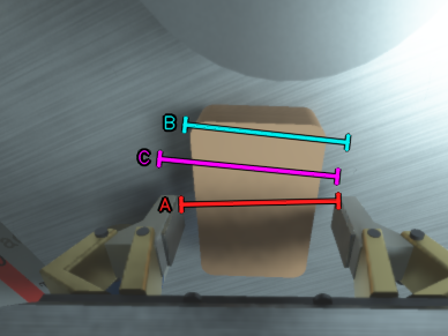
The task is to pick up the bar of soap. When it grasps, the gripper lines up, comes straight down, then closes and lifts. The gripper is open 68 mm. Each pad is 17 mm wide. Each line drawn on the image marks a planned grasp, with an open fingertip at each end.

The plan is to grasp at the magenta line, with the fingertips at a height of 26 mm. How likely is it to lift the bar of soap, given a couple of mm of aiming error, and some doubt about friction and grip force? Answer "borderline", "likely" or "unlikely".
unlikely
